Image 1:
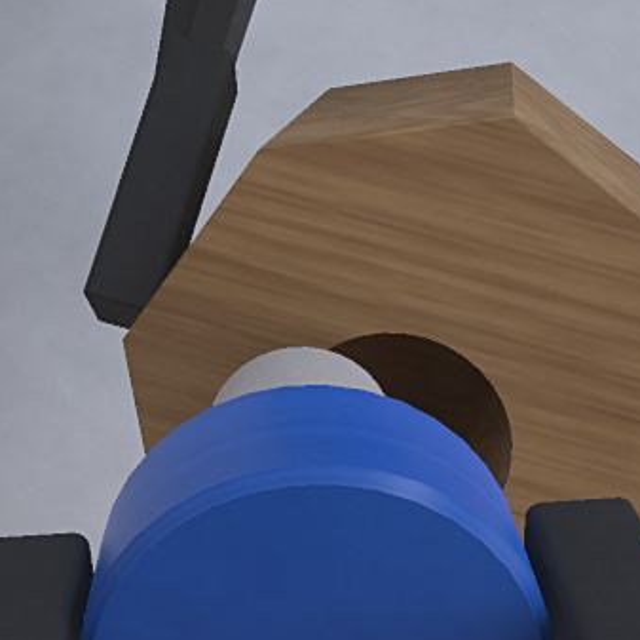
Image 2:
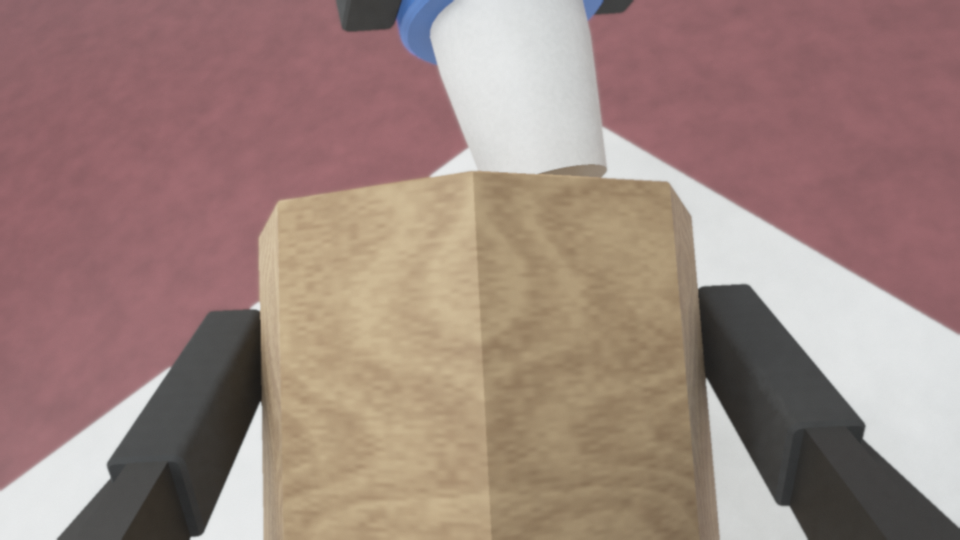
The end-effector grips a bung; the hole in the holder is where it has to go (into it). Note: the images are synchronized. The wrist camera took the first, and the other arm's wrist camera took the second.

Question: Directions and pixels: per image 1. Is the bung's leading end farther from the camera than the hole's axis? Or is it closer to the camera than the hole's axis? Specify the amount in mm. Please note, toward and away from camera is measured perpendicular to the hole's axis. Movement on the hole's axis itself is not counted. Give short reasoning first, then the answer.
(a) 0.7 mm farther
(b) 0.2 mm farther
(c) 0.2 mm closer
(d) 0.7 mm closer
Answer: Image 1: tip at [300, 434], hole at [391, 447]
Image 2: tip at [548, 185], hole at [489, 228]
Let g be the gap along the axis, d the offset away from image 1's camera, and s the offset to the right in image 1
s ≈ -9.6 mm
In image 1 it looks 0.7 mm out along the axis: 0.36 g + 0.93 d + 0.09 s = 0.7
In image 2 it looks 6.2 mm out along the axis: 0.98 g - 0.17 d = 6.2
Solving: g = 6.2 mm, d = -0.7 mm
Answer: d
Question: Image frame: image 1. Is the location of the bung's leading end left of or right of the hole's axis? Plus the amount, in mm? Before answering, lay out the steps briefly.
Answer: Tip at [300, 434], hole at [391, 447]
Gap along the axis ≈ 6.1 mm
Pushed straight in, it lands at [308, 414]
Its miss has a component of 89.5 px left
Scale that way ≈ 9.33 px/mm
Offset = 89.5 / 9.33 = 9.6 mm
Answer: Left, 9.6 mm
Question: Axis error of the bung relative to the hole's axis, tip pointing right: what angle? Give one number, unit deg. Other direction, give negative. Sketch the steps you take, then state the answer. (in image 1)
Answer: Tip at [300, 434]
30 mm back along its center line: [309, 583]
If it were straight, that would be at [248, 561]
The difference has a component of 65.4 px right
At about 12.15 px/mm, that's 65.4 / 12.15 = 5.4 mm
Its rear end leans asin(5.4 / 30) = 10° that way, so its tip points left
Answer: -10
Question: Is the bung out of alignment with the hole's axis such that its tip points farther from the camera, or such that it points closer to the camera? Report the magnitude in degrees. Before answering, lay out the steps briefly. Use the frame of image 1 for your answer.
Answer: If it were straight, the bung would be seen about 22° from end-on
It's seen about 24° from end-on
Its rear end leans 24 - 22 = 2° farther from the camera, so its tip points closer to the camera
Answer: Closer, 2 degrees
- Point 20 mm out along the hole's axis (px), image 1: [374, 523]
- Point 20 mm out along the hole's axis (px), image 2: [483, 106]
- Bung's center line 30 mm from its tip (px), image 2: [503, 12]
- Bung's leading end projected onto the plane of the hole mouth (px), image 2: [550, 224]
